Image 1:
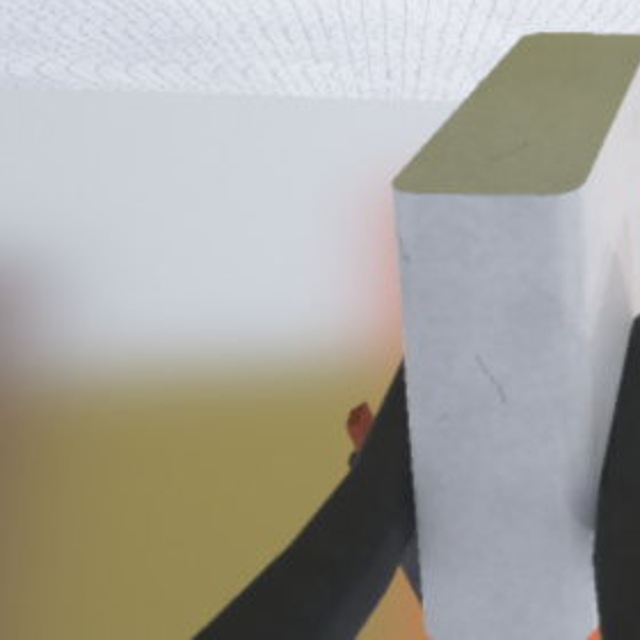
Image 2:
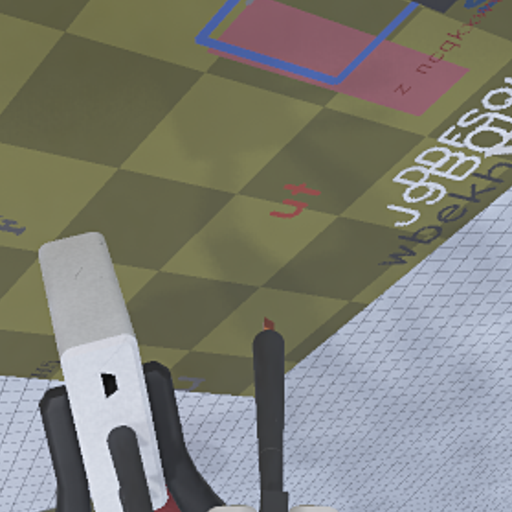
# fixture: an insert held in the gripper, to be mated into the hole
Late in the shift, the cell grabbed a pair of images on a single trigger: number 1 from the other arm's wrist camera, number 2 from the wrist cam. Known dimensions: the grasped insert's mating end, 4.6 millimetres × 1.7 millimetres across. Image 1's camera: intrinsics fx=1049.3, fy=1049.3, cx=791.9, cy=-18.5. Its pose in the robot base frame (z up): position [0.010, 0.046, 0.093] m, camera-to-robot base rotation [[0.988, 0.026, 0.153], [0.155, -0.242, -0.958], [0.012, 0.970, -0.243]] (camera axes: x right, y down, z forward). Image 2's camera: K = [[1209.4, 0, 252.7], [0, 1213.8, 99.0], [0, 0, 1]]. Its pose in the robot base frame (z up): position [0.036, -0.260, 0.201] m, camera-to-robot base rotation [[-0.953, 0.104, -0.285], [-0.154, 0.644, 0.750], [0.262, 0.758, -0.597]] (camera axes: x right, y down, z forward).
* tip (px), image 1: (355, 415)
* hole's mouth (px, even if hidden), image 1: (577, 402)
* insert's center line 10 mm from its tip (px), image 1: (386, 485)
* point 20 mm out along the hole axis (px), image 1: (583, 567)
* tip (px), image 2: (268, 328)
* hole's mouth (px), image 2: (110, 384)
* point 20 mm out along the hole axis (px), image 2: (130, 460)
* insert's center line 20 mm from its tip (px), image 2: (269, 399)
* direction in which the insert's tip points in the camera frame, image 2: [0.00, -0.35, 0.94]
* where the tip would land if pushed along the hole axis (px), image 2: (255, 302)
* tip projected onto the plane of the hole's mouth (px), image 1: (349, 350)
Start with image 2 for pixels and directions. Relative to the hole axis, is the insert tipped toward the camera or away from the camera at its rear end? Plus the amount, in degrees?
7 deg toward
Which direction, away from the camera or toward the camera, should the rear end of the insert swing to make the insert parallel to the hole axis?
away
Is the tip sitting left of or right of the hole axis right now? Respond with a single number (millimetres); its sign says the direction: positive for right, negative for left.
+27.9
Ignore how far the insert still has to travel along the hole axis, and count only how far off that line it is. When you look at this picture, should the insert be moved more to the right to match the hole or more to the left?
left
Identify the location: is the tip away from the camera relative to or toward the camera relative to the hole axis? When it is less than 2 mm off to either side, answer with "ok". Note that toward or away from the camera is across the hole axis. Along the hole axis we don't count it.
toward
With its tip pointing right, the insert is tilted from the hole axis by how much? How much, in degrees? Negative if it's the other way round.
+14
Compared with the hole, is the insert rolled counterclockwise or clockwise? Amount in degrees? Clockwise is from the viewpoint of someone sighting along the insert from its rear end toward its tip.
12 deg clockwise
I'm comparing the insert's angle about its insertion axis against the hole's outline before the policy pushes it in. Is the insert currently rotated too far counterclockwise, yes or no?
No.
